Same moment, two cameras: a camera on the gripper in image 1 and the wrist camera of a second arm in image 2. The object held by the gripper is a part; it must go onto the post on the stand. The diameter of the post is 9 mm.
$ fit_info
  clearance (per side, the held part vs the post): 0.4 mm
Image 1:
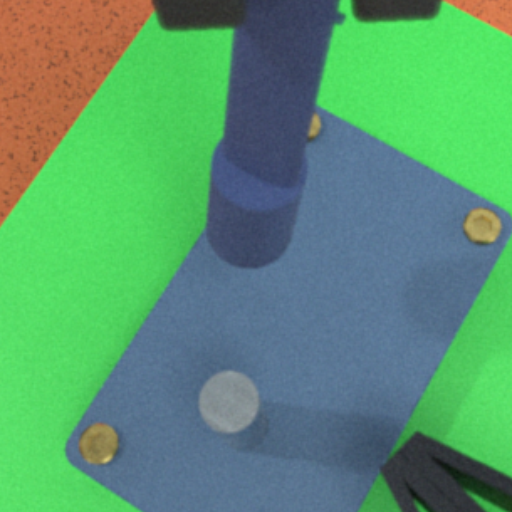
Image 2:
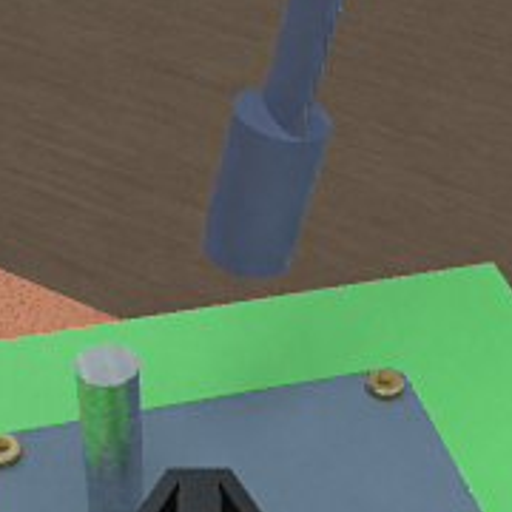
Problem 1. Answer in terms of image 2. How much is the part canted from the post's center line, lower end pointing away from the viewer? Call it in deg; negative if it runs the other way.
-1
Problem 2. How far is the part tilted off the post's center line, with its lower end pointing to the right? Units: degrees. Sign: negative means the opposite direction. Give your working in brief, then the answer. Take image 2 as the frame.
Lower end at (245, 250)
30 mm back along its center line: (299, 51)
If it were straight, that would be at (254, 49)
The difference has a component of 45.3 px to the right
At about 8.06 px/mm, that's 45.3 / 8.06 = 5.6 mm
Its tail end leans asin(5.6 / 30) = 11° that way, so its lower end points to the left
Final answer: -11
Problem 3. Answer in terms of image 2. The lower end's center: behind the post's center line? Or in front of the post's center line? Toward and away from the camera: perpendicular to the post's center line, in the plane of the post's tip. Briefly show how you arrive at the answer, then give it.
Lower end at (245, 250), post at (106, 364)
Gap along the axis ≈ 8.1 mm
Pushed straight on, it lands at (242, 295)
Its miss has a component of 68.1 px away from the viewer
Scale that way ≈ 4.52 px/mm
Offset = 68.1 / 4.52 = 15.1 mm
Final answer: Behind
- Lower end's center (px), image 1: (249, 228)
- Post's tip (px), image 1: (229, 401)
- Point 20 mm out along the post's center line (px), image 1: (218, 383)
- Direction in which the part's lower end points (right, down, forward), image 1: [-0.10, 0.49, 0.87]
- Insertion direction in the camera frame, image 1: [0.02, 0.36, 0.93]
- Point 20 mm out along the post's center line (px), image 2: (98, 245)
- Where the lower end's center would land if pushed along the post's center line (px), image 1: (252, 241)
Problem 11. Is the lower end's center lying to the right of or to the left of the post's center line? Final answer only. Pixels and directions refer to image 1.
Right
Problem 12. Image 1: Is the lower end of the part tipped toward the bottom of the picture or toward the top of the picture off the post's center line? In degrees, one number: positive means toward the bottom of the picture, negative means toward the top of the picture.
+8
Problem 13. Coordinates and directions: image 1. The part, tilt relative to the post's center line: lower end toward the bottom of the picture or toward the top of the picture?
Down
